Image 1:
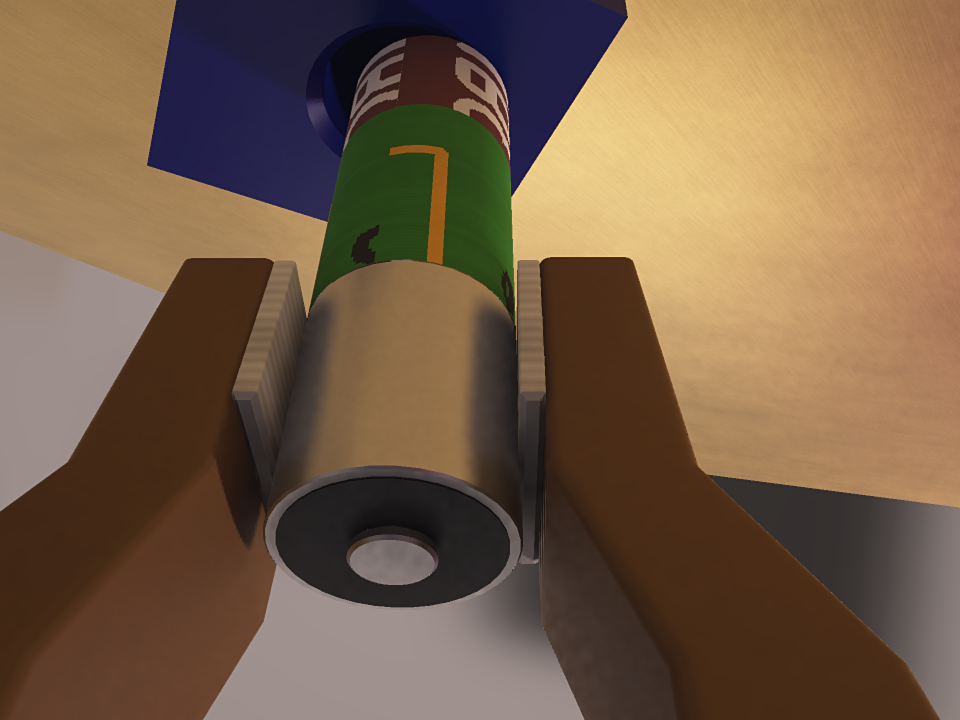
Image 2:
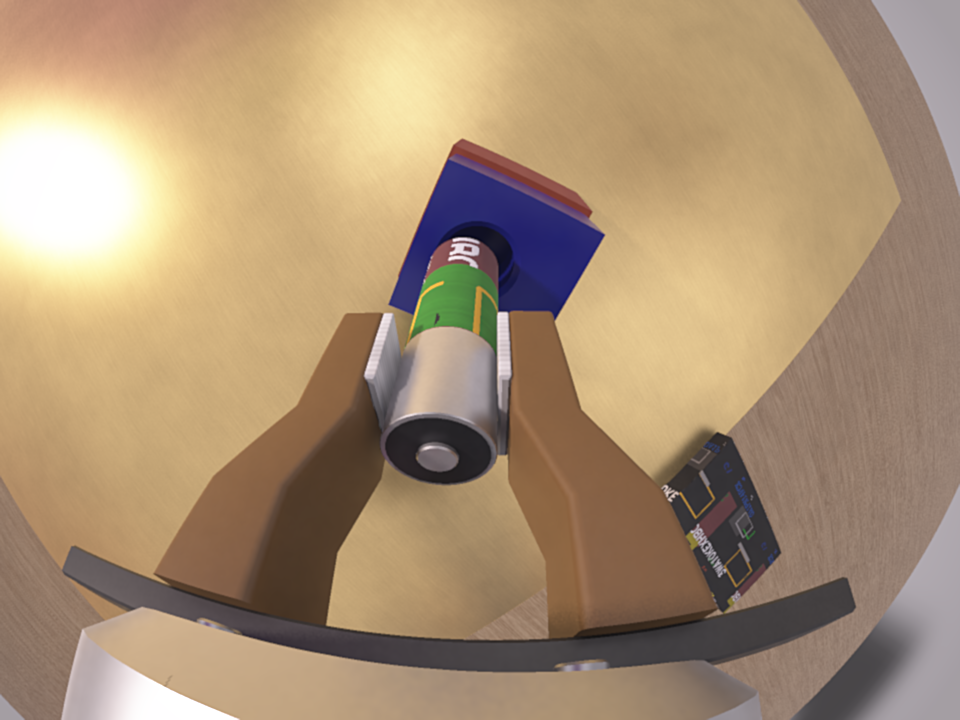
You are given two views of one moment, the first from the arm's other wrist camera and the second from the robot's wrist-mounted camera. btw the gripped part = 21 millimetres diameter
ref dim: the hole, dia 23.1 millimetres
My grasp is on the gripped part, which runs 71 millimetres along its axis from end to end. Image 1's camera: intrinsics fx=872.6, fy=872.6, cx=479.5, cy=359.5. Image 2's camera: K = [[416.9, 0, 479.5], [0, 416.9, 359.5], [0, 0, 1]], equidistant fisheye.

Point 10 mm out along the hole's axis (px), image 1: (398, 156)
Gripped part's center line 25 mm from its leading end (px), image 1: (422, 216)
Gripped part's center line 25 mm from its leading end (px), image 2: (457, 313)

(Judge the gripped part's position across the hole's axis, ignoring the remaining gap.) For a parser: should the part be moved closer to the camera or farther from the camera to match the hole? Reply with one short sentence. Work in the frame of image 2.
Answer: It should be moved closer to the camera.
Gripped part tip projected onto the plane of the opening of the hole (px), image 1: (432, 100)
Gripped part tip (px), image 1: (431, 108)
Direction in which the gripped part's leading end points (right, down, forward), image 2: [0.04, -0.64, 0.77]
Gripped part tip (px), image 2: (463, 268)
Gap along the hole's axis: 1.5 mm
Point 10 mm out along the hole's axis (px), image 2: (476, 273)
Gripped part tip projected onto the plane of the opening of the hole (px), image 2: (464, 267)

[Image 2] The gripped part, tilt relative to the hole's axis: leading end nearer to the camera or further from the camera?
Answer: Nearer

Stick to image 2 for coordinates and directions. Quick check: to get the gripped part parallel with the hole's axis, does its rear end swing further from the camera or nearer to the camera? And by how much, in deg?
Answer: 8° nearer
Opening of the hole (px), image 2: (477, 263)
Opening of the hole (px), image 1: (403, 108)
